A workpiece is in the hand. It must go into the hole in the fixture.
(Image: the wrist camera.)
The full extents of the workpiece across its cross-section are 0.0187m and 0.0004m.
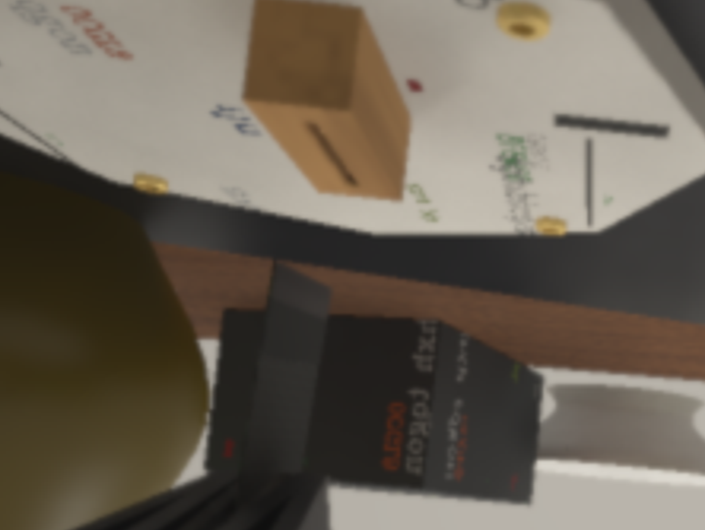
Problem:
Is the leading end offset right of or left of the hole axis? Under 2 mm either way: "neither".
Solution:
neither
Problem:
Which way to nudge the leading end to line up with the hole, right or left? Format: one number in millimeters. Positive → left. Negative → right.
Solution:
-1
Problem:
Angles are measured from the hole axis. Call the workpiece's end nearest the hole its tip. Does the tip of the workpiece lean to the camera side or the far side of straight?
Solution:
It leans to the camera side, by 5°.
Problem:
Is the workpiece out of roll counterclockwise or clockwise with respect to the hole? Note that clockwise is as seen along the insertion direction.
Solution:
Counterclockwise
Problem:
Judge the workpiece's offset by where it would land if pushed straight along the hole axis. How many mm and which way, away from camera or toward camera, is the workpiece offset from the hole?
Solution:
12 mm away from the camera.
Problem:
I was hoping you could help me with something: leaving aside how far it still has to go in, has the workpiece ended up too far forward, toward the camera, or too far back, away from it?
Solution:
back
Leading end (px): (305, 275)
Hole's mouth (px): (332, 157)
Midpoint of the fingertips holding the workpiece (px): (275, 512)
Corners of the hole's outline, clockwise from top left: (302, 122), (314, 124), (357, 186), (347, 185)
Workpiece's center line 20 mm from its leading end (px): (276, 445)
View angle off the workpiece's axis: 84 degrees
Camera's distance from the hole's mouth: 12.4 cm
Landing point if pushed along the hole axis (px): (315, 185)
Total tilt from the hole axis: 6 degrees
